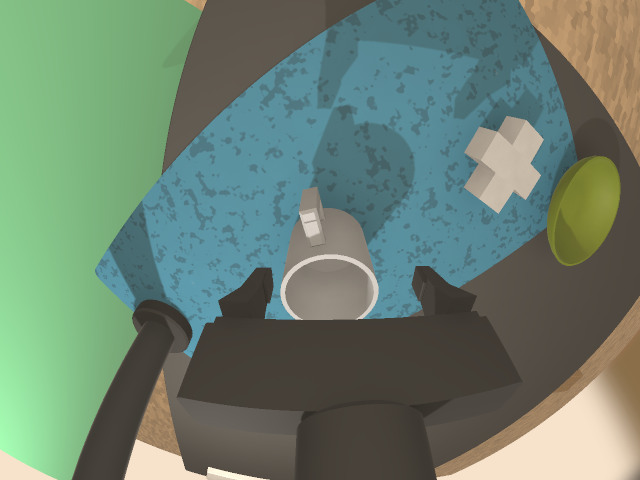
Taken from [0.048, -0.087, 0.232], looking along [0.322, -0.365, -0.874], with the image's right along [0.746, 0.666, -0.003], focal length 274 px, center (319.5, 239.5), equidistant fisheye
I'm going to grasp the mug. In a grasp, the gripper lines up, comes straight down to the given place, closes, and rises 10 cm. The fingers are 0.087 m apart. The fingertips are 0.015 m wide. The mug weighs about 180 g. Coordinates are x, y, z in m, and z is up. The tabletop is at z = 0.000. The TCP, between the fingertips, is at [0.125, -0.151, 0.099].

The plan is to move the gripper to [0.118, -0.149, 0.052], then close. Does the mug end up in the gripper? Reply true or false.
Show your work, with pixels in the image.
Open fingertips: [276, 231] and [392, 231]
Their height above the table: 0.052 m
Way in: clear.
The fingers overlap it by 0.027 m from their tips.
Width at the pads: 0.039 m
Once gripped, the pads press on it head-on.
Weight: about 180 g
Center of mass: [326, 255], 0.029 m horizontally from the middle of where it's gripped
The pads can hold that.
Answer: true
